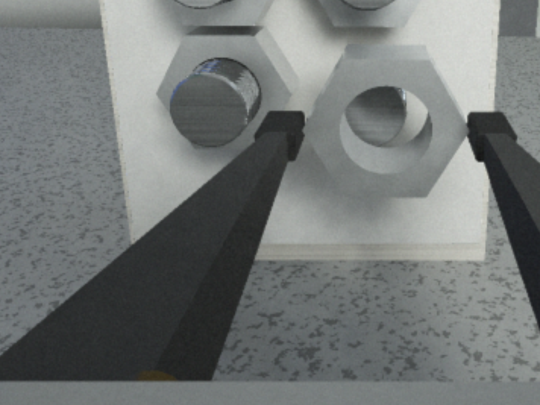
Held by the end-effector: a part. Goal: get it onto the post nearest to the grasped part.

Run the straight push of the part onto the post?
No. Shift the part 5 mm left and 2 mm farther from the camera. Then push it straight on.
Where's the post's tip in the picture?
[368, 112]
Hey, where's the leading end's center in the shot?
[386, 108]
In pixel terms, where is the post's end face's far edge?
[366, 146]
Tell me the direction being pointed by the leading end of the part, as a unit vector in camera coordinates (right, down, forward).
[-0.01, -0.31, 0.95]
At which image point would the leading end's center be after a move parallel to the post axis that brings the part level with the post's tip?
[386, 106]
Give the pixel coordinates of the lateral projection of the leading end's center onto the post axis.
[367, 114]
